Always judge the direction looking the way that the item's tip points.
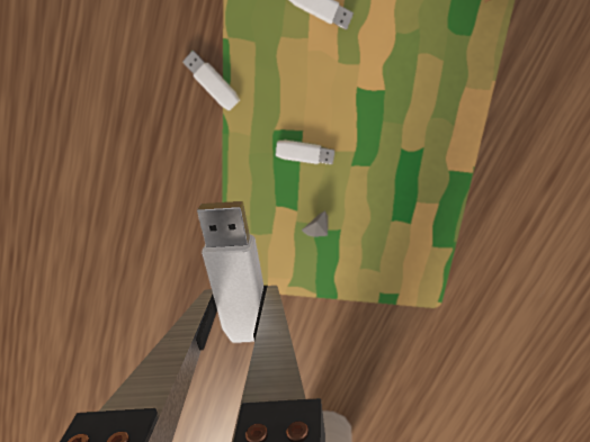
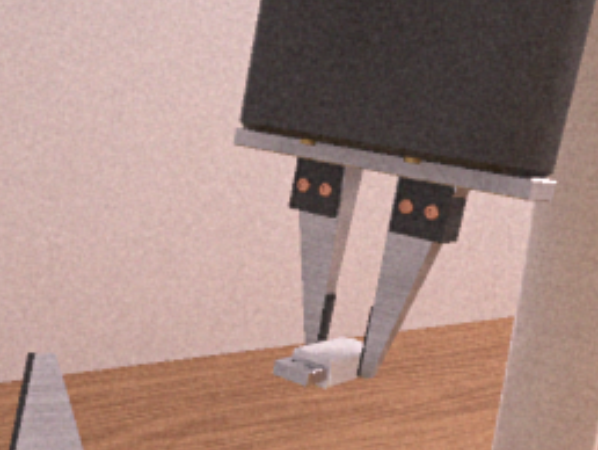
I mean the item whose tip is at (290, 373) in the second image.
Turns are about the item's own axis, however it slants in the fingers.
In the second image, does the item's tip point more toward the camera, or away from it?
Toward
